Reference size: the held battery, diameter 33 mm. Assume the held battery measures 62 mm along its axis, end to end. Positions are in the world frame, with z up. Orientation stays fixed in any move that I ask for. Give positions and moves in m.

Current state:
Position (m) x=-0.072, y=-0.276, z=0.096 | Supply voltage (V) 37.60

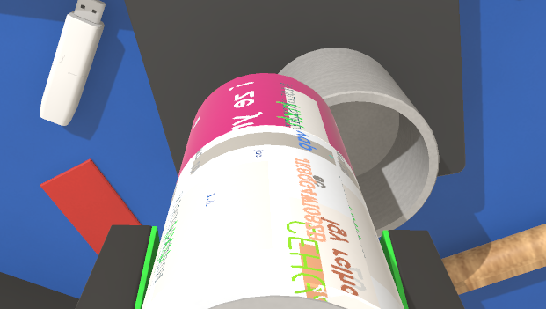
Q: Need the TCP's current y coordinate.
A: -0.276 m
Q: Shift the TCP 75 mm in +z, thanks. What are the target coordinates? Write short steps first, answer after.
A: Now at x=-0.072, y=-0.276, z=0.096
Move by x=0.000, y=0.000, z=0.075
x: -0.072 + 0.000 = -0.072
y: -0.276 + 0.000 = -0.276
z: 0.096 + 0.075 = 0.171
So: x=-0.072, y=-0.276, z=0.171
